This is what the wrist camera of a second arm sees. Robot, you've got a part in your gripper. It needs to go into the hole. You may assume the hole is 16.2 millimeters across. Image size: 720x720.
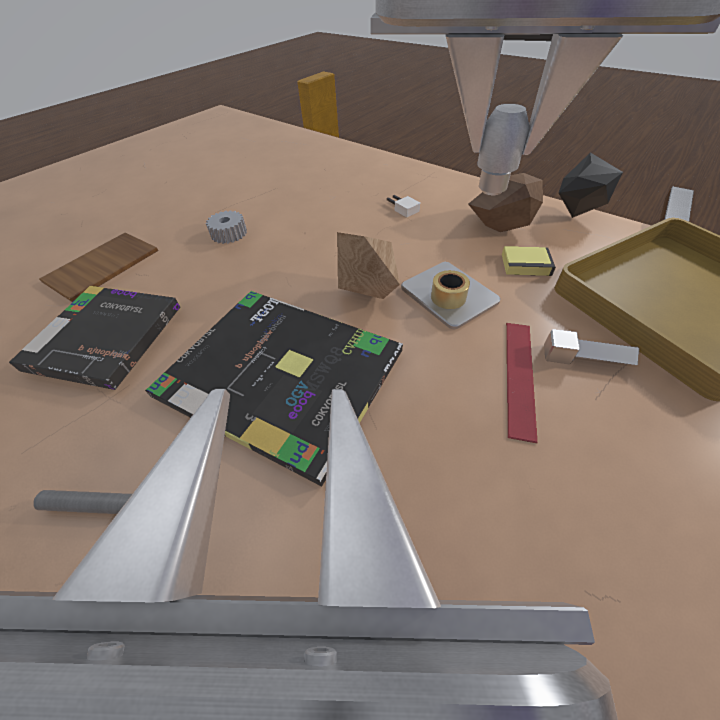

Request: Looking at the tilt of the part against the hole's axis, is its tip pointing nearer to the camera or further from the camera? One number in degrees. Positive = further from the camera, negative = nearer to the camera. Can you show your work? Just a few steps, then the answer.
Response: If it were straight, the part would be seen about 65° from end-on
It's seen about 66° from end-on
Its back end leans 66 - 65 = 1° further from the camera, so its tip points nearer to the camera
Answer: -1
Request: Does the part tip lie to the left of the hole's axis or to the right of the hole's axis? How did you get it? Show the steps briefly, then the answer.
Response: Tip at (491, 190), hole at (451, 281)
Gap along the axis ≈ 67.2 mm
Pushed straight in, it lands at (469, 285)
Its miss has a component of 18.4 px to the right
Scale that way ≈ 1.45 px/mm
Offset = 18.4 / 1.45 = 12.7 mm
Answer: right
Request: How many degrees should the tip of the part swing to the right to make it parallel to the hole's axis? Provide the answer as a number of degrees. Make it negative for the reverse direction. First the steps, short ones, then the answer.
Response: Tip at (491, 190)
30 mm back along its center line: (505, 131)
If it were straight, that would be at (505, 131)
The difference has a component of 0.5 px to the left
At about 2.08 px/mm, that's 0.5 / 2.08 = 0.2 mm
Its back end leans asin(0.2 / 30) = 0° that way
Answer: 0
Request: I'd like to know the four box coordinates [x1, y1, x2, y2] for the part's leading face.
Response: [482, 186, 501, 195]
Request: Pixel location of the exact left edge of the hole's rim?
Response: (440, 279)
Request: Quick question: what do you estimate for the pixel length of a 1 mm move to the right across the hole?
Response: 1.4
